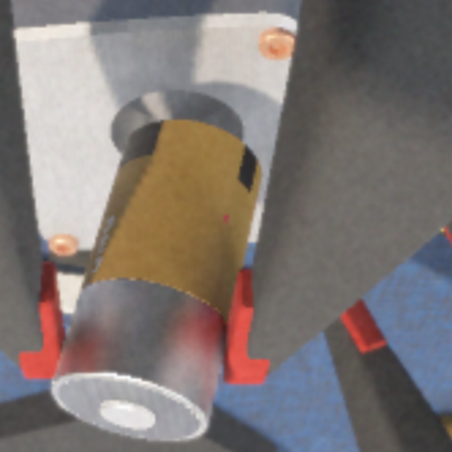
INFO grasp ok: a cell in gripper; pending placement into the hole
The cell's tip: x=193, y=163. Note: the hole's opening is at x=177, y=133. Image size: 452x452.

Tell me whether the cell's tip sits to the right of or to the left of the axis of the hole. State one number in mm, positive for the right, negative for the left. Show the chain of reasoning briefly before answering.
Tip at x=193, y=163, hole at x=177, y=133
Gap along the axis ≈ 11.8 mm
Pushed straight in, it lands at x=193, y=114
Its miss has a component of 15.9 px to the right
Scale that way ≈ 5.16 px/mm
Offset = 15.9 / 5.16 = 3.1 mm
So: 3.1
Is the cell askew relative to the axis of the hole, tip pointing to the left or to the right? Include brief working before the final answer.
Tip at x=193, y=163
50 mm back along its center line: x=128, y=410
If it were straight, that would be at x=192, y=417
The difference has a component of 64.0 px to the left
At about 6.25 px/mm, that's 64.0 / 6.25 = 10.2 mm
Its rear end leans asin(10.2 / 50) = 12° that way, so its tip points to the right
So: Right
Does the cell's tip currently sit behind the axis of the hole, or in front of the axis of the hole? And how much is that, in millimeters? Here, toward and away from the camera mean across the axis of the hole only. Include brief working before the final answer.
Tip at x=193, y=163, hole at x=177, y=133
Gap along the axis ≈ 11.8 mm
Pushed straight in, it lands at x=193, y=114
Its miss has a component of 19.3 px toward the viewer
Scale that way ≈ 3.22 px/mm
Offset = 19.3 / 3.22 = 6.0 mm
So: In front, 6.0 mm
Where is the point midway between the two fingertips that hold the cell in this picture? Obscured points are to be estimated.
x=144, y=362
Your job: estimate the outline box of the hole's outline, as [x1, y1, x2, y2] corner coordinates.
[109, 90, 243, 173]
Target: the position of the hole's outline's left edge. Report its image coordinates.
x=110, y=134
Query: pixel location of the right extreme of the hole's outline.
x=243, y=134
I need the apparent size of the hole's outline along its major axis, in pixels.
134 px
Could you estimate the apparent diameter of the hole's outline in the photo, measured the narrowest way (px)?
83 px
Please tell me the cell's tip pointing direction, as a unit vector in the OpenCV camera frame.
[0.22, -0.90, 0.37]
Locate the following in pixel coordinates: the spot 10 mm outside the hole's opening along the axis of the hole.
x=176, y=174
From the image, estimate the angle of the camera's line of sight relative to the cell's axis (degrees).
54°
